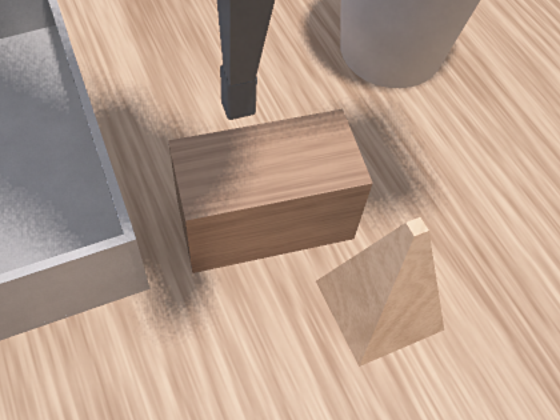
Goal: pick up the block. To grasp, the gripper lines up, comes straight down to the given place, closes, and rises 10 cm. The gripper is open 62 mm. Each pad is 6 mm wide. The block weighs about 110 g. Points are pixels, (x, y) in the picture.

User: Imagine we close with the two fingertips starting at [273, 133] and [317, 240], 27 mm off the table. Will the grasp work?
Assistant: Yes.
